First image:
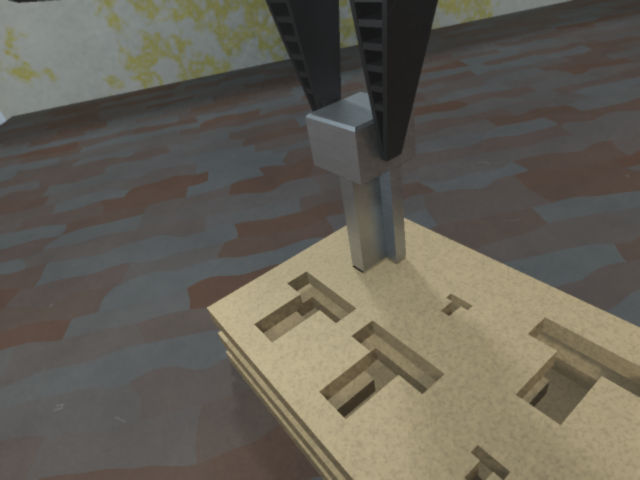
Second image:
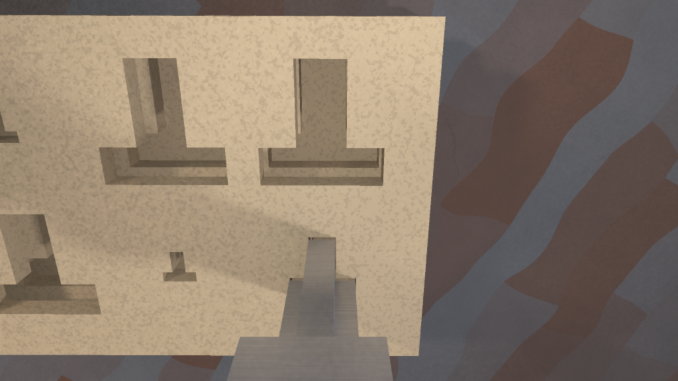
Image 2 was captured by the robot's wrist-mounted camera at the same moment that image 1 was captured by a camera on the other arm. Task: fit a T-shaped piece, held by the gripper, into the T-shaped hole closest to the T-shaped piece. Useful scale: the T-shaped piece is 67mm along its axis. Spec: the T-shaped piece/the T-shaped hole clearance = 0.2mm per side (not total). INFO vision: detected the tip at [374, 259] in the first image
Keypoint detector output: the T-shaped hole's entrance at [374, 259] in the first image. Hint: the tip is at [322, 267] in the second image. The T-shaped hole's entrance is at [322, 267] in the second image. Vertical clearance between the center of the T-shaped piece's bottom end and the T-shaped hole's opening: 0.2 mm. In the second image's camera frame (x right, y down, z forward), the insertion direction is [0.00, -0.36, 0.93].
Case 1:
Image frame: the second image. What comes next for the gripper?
It's lined up and straight, so push it straight in.
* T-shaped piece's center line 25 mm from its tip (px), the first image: [369, 210]
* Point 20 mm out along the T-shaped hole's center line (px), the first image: [370, 221]
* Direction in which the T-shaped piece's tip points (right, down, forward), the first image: [0.16, 0.80, 0.57]
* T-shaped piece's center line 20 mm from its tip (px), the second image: [319, 308]
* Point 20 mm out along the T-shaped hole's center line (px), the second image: [319, 308]
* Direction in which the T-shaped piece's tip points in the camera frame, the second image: [0.00, -0.36, 0.93]
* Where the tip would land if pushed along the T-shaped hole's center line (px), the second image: [322, 267]
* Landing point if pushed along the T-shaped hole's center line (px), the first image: [374, 259]
